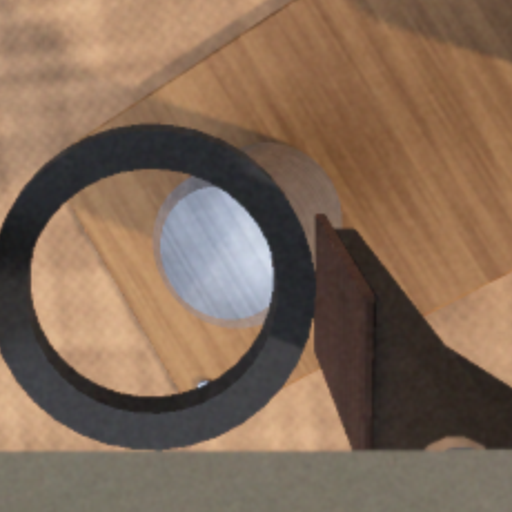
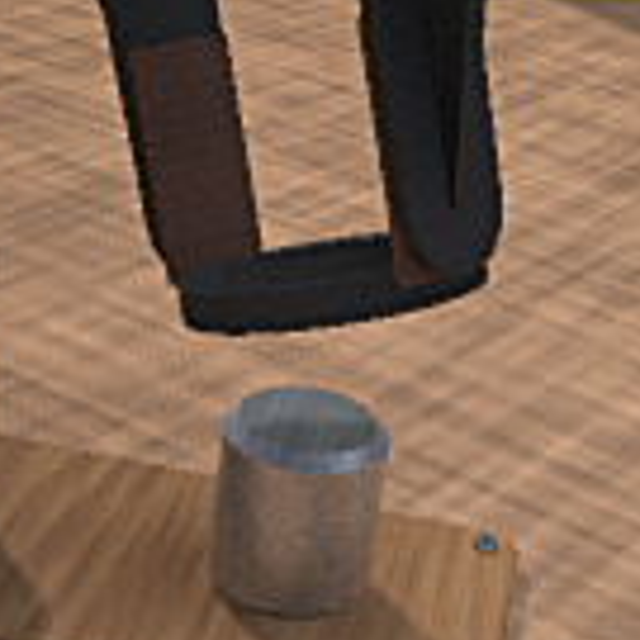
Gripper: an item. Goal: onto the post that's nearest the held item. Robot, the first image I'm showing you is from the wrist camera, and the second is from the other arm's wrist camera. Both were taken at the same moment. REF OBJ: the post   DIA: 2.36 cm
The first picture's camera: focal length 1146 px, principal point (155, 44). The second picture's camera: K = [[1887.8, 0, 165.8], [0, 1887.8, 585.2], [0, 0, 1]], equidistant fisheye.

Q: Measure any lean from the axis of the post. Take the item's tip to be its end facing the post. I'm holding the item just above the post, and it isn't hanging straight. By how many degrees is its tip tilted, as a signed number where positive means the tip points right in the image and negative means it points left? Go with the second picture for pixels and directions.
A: 16°
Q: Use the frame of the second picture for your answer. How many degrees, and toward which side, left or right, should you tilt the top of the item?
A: 16 degrees, right
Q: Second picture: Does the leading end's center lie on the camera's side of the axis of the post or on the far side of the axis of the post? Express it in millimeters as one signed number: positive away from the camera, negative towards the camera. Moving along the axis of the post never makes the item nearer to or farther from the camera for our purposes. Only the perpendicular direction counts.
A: -3
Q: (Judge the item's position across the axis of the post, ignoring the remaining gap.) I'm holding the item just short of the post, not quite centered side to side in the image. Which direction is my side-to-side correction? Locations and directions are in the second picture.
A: Leftward.
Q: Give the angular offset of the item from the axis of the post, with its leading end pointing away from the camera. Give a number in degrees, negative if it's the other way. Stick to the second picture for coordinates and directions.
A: -14
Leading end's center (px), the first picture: (151, 279)
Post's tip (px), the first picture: (223, 253)
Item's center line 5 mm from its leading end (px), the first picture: (151, 291)
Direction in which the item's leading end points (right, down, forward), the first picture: [0.00, -0.10, 0.99]
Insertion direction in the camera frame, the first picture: [0.37, -0.09, 0.93]
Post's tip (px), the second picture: (308, 418)
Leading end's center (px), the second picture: (335, 299)
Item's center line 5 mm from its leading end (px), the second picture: (329, 262)
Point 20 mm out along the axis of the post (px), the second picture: (325, 287)
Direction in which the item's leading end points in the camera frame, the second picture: [0.17, 0.94, 0.30]
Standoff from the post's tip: 20 mm
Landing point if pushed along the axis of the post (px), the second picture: (317, 430)
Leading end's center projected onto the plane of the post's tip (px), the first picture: (202, 240)
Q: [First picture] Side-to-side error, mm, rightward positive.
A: -3 mm
